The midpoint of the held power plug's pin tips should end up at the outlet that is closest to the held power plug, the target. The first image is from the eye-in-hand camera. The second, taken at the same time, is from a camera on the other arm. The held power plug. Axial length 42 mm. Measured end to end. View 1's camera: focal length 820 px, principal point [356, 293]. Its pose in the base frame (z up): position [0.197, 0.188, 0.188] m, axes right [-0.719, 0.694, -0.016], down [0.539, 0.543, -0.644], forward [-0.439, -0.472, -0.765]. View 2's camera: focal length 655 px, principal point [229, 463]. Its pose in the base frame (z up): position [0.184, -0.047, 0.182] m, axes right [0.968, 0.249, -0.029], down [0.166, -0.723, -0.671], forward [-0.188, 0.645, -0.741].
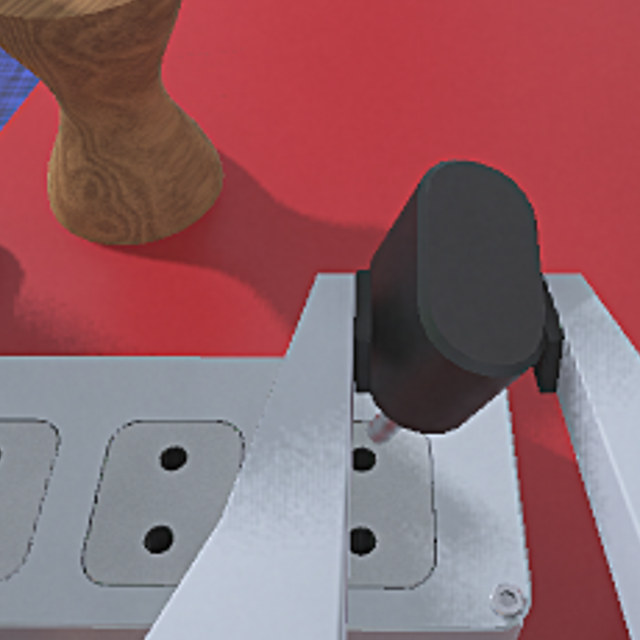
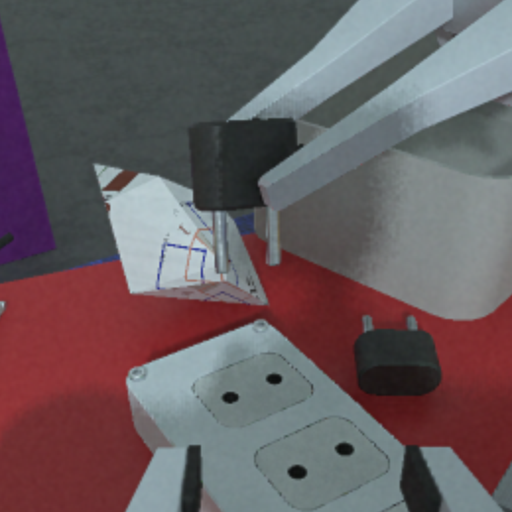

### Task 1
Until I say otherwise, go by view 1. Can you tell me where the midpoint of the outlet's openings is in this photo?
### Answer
[361, 498]
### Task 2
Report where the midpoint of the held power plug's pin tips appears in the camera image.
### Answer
[379, 380]
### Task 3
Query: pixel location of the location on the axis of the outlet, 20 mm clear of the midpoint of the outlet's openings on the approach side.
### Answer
[360, 453]
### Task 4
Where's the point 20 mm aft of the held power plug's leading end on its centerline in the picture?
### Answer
[422, 329]
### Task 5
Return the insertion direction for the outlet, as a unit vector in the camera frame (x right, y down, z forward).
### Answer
[0.02, 0.64, 0.76]
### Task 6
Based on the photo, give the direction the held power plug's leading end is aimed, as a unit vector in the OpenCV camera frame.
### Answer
[-0.31, 0.48, 0.82]
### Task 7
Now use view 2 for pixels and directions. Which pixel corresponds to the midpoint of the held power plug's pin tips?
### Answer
[248, 268]
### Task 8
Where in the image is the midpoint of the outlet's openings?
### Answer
[252, 388]
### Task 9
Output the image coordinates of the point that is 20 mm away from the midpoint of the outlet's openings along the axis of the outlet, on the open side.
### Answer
[252, 343]
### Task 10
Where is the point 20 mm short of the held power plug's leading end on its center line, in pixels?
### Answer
[245, 200]
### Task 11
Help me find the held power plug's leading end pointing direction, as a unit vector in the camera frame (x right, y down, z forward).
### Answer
[0.05, 0.89, 0.45]
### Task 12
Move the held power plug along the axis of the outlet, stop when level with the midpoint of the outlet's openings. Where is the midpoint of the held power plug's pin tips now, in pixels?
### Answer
[249, 381]
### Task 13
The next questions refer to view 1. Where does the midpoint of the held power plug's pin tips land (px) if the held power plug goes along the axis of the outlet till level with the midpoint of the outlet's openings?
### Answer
[378, 503]
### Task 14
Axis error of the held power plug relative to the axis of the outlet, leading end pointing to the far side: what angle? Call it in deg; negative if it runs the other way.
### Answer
10
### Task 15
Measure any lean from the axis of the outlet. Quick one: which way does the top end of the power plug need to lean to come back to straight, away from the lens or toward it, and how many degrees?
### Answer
Away from the lens, 10°
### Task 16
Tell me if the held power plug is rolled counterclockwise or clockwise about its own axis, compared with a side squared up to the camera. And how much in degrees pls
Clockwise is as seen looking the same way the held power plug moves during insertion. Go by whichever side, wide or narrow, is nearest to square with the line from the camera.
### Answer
35 degrees counterclockwise
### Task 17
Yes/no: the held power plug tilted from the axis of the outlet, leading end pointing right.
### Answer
No
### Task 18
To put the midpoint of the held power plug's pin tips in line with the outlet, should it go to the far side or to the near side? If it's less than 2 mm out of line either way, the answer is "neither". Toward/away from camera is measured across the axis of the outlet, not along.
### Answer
neither
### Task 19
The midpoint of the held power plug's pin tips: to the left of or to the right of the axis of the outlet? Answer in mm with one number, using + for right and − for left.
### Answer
3.6
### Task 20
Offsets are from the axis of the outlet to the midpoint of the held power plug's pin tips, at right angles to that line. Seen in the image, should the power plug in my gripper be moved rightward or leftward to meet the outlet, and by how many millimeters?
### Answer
Leftward, 3.6 mm
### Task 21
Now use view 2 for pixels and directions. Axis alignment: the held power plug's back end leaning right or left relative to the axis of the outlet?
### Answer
Left
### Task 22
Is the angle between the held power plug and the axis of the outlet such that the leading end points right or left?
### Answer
Right
